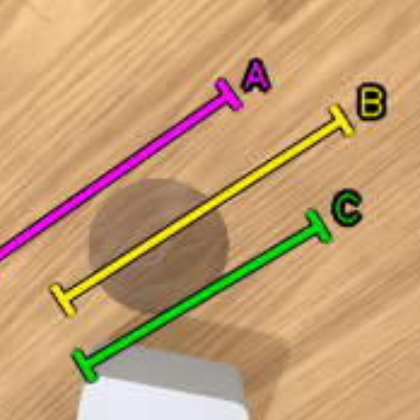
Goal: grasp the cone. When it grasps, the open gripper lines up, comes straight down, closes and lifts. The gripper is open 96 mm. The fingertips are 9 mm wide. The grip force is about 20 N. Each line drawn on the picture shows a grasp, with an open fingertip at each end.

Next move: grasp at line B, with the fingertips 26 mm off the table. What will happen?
The fingers miss it, and close on air.
